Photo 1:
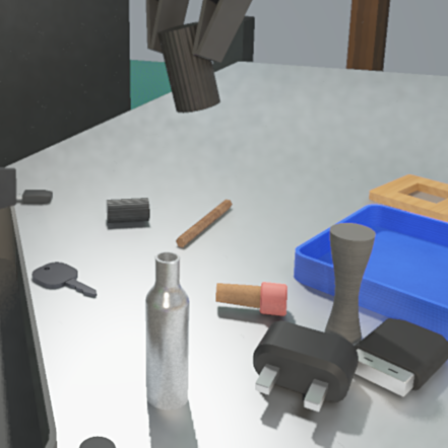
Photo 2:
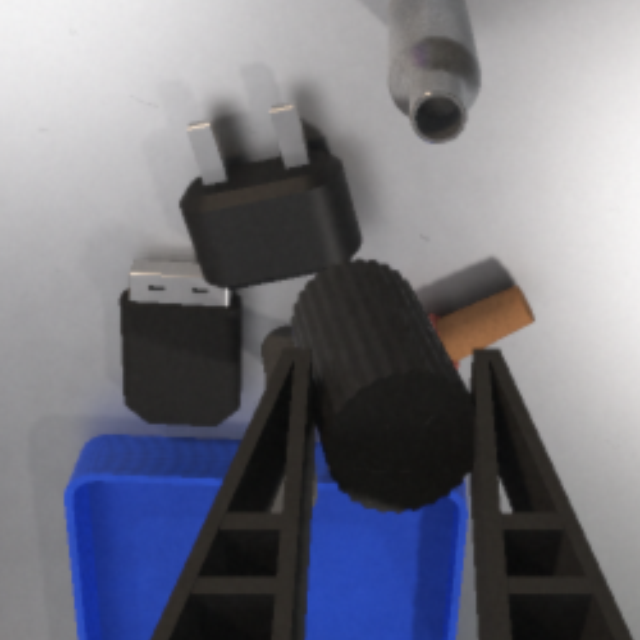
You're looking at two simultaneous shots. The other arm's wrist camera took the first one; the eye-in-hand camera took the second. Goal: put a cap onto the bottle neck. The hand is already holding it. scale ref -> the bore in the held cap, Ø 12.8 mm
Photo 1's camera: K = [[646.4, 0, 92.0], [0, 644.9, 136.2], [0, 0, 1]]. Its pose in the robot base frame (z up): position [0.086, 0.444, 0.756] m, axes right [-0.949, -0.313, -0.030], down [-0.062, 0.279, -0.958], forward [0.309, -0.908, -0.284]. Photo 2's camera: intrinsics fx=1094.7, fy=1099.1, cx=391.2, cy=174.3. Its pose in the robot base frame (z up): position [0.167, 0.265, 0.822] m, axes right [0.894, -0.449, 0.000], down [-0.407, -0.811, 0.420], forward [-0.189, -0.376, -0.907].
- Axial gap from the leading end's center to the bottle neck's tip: 70.2 mm
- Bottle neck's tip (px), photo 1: (167, 257)
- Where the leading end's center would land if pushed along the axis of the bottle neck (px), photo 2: (366, 124)
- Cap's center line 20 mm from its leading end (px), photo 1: (187, 57)
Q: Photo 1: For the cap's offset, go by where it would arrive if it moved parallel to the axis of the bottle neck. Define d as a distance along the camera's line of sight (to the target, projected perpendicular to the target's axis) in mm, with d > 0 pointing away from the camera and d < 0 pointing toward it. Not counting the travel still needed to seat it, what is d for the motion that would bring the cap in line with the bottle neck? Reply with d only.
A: 7.5
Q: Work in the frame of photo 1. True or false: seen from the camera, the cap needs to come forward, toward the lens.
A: False
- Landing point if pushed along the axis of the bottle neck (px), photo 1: (195, 266)
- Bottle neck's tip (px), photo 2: (438, 118)
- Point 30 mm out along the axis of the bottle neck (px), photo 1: (167, 193)
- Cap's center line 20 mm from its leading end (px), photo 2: (383, 390)
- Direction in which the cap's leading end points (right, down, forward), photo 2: [-0.20, -0.31, 0.93]
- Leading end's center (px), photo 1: (198, 106)
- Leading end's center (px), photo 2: (355, 318)
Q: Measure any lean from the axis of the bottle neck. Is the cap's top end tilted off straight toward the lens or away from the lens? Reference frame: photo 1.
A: Away from the lens, 2 degrees.
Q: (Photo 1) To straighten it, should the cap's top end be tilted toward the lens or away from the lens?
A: Toward the lens, 2 degrees.
